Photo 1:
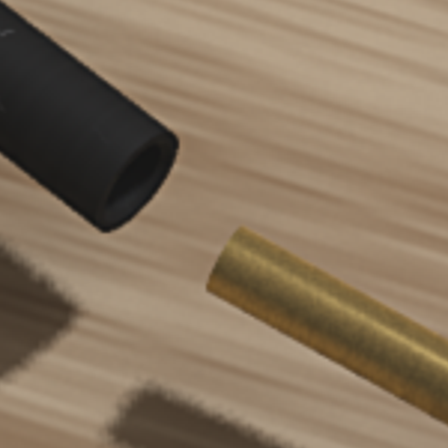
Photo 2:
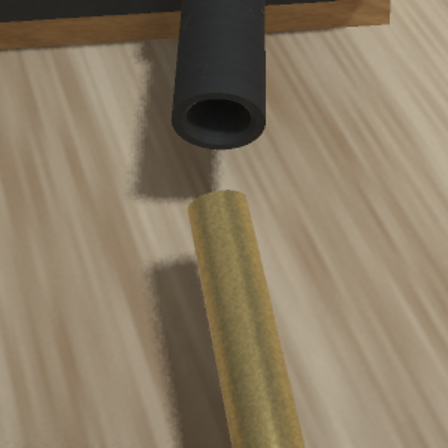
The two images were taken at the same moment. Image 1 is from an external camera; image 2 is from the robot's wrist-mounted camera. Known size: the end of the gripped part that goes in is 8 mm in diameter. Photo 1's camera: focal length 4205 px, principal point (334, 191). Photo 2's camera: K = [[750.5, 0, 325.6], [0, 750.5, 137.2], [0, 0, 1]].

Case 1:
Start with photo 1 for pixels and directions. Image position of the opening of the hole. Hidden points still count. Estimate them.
(137, 182)
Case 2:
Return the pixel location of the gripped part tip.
(224, 258)
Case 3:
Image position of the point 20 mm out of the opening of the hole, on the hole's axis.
(277, 290)
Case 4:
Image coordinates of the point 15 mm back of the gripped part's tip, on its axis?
(346, 326)
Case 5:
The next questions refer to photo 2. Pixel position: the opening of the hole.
(218, 122)
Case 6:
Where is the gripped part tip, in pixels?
(217, 205)
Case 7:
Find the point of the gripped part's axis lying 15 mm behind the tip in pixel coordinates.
(240, 311)
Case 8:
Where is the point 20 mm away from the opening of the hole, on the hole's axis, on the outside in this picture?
(213, 248)
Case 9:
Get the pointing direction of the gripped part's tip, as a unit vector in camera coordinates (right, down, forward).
[-0.26, -0.83, 0.50]
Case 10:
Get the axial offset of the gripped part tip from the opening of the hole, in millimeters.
13
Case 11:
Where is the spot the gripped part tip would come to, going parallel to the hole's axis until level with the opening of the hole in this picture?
(220, 130)
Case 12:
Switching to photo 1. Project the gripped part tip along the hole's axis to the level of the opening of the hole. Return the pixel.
(137, 190)
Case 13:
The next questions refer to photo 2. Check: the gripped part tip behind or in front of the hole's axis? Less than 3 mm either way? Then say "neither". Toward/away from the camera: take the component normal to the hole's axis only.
neither
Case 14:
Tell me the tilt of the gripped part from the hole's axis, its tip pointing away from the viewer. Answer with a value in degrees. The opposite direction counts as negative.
-4
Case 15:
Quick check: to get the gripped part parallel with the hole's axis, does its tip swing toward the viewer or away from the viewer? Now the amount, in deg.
4 degrees away
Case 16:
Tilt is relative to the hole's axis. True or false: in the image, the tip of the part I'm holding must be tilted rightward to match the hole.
True
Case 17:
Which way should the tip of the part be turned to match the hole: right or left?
Right
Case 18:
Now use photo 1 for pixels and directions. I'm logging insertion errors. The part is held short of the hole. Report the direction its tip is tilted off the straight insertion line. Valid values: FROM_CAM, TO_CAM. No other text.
TO_CAM
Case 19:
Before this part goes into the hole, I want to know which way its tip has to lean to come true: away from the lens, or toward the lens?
Away from the lens
